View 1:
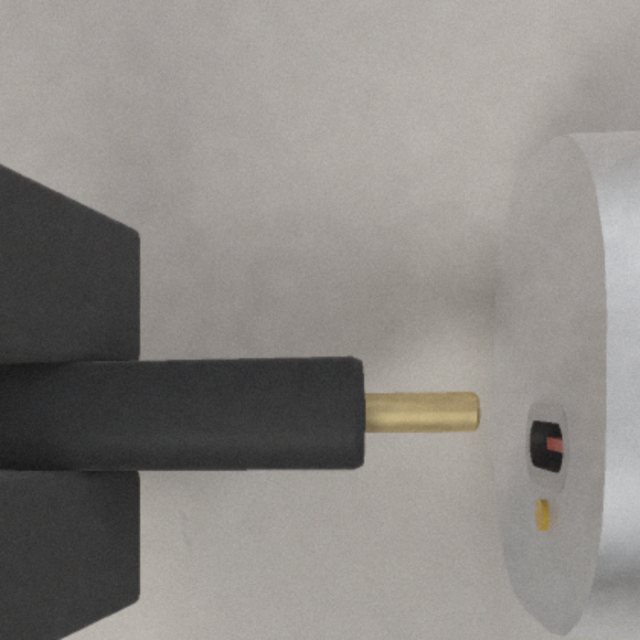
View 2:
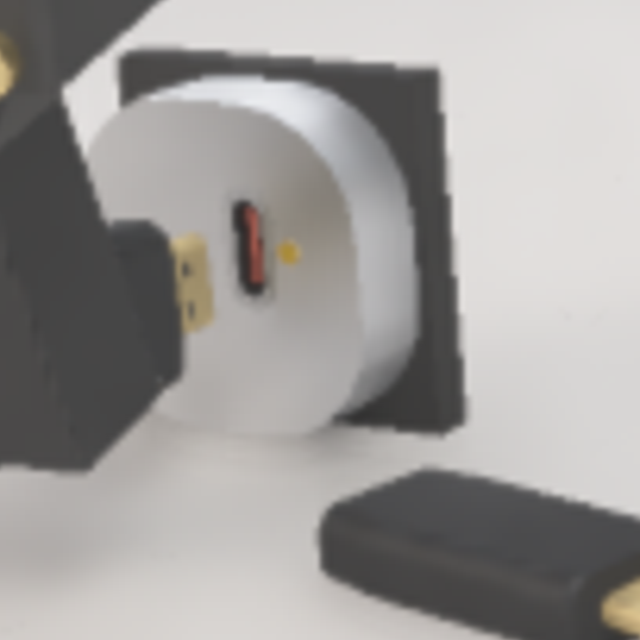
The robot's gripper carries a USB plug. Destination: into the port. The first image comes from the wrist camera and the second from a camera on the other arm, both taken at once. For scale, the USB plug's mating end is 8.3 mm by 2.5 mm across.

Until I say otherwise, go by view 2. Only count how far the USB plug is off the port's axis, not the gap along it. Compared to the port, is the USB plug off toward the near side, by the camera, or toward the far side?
Toward the far side, 2.6 mm.
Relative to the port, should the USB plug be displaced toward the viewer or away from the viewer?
Toward the viewer
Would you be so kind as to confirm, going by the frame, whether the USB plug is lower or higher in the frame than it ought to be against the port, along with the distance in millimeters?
Lower, 0.7 mm
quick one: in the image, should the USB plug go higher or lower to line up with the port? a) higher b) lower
a
